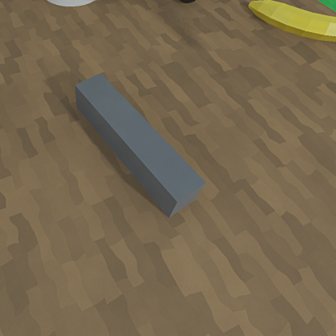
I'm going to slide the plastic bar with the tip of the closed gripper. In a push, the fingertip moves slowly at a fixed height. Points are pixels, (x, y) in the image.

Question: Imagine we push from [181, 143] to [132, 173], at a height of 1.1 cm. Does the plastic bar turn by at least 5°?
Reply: Yes
